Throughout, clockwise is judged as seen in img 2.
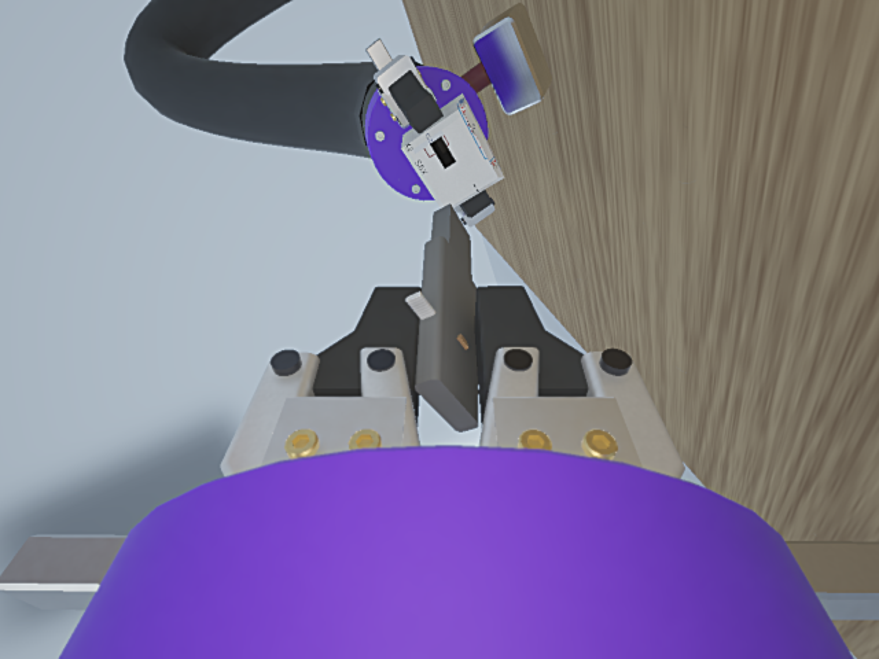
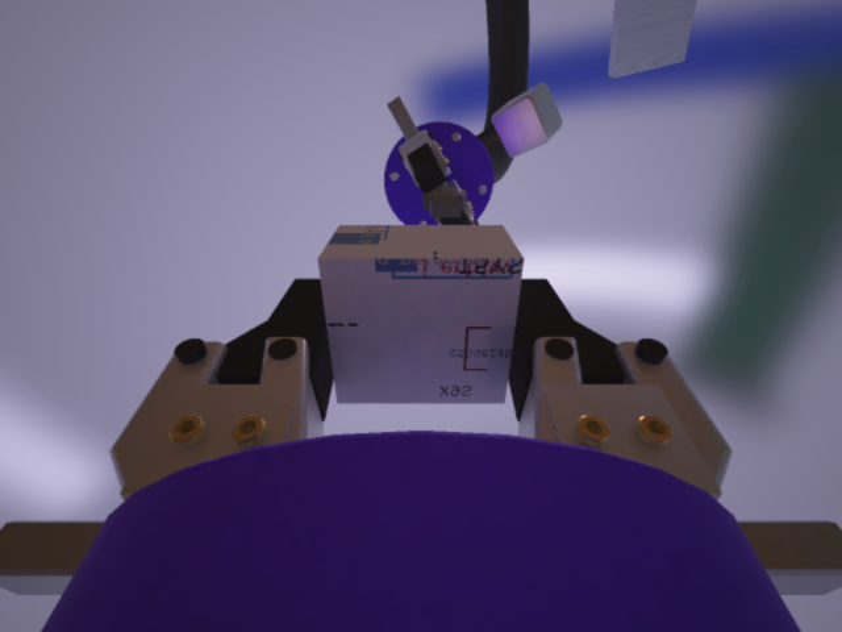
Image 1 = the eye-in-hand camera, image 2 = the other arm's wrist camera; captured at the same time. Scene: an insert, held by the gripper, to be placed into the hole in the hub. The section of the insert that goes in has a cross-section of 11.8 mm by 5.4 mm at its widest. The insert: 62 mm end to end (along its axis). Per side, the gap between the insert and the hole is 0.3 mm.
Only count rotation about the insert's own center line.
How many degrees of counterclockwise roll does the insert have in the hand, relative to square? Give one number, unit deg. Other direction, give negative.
-29.0
